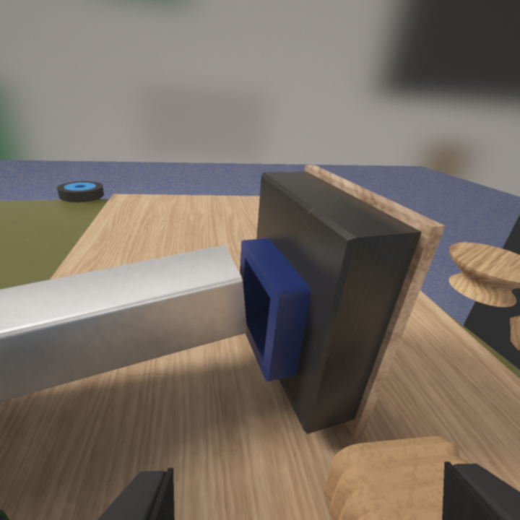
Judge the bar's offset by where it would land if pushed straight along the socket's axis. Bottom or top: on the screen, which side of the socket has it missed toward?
top

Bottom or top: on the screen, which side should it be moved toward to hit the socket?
bottom

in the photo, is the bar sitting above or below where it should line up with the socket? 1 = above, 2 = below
1

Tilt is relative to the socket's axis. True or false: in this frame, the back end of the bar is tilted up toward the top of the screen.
False

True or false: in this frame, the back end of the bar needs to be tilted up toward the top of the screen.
True

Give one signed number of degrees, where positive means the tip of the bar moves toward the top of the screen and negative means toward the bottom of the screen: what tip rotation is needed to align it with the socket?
-6

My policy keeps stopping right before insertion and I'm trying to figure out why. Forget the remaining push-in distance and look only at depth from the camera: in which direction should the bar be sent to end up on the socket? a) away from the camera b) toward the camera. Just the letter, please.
b

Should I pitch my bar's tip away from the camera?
Yes.
